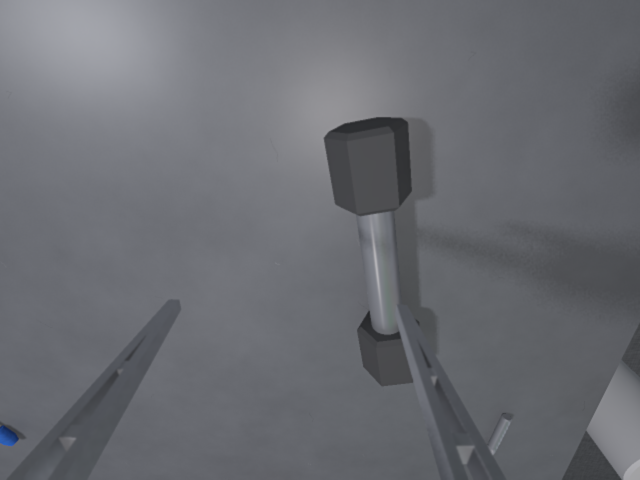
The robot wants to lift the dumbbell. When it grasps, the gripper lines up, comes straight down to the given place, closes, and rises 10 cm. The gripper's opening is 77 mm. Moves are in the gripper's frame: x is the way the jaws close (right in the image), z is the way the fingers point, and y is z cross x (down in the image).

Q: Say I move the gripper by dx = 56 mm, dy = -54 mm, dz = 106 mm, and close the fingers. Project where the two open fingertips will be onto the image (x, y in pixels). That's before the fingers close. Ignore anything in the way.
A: (334, 110) and (469, 114)

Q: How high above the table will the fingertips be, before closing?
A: 15 mm

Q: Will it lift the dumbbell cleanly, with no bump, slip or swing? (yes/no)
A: no

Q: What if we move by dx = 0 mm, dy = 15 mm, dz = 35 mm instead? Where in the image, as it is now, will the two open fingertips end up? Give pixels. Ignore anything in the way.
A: (214, 281) and (376, 285)

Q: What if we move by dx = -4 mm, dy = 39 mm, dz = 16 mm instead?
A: (199, 349) and (367, 353)

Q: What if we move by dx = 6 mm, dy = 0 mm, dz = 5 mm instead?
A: (203, 295) and (409, 300)

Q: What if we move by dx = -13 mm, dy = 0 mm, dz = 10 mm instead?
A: (156, 287) and (357, 292)

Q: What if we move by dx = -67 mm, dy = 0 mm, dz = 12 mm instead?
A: (21, 280) and (219, 284)

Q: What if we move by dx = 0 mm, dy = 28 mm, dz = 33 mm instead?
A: (216, 306) and (374, 309)

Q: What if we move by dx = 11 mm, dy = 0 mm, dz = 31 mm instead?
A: (231, 260) and (406, 264)

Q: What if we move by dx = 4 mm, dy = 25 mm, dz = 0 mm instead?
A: (202, 354) and (397, 359)
